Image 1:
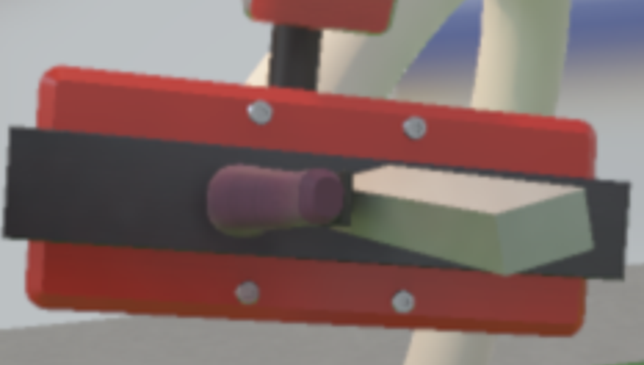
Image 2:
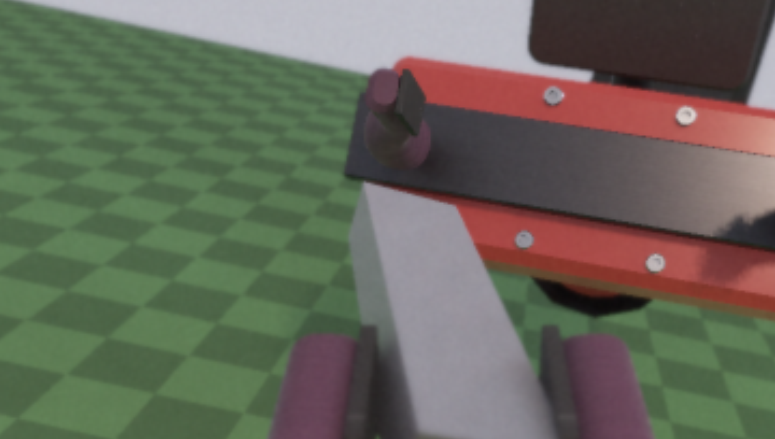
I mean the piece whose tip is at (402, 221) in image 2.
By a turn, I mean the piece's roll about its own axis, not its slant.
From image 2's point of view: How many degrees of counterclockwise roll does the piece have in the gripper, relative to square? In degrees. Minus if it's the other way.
-17.9
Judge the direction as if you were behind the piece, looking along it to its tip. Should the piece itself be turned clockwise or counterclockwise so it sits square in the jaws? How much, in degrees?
counterclockwise, 17.9 degrees
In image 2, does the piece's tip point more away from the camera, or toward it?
away
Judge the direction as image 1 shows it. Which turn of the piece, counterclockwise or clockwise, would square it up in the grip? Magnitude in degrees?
clockwise, 17.9 degrees
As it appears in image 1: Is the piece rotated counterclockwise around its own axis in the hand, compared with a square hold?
yes
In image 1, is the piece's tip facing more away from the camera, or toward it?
toward
